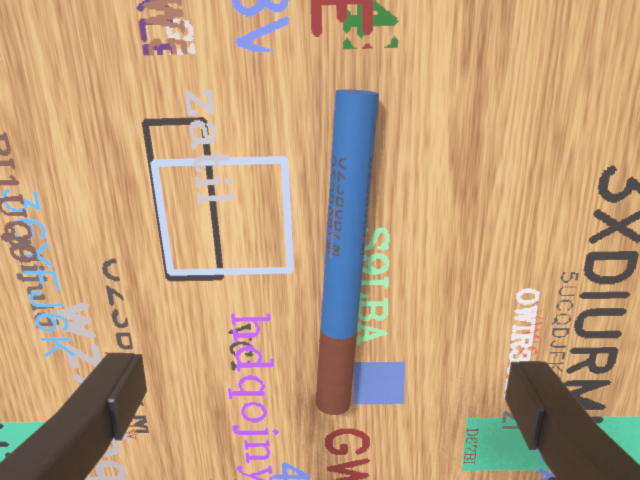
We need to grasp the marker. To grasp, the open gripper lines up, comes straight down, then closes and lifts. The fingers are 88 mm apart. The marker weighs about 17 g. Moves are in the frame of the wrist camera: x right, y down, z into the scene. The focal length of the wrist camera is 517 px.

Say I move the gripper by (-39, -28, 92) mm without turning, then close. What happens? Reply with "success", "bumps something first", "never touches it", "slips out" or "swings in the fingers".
bumps something first

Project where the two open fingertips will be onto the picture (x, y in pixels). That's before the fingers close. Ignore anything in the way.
(125, 251) and (334, 254)
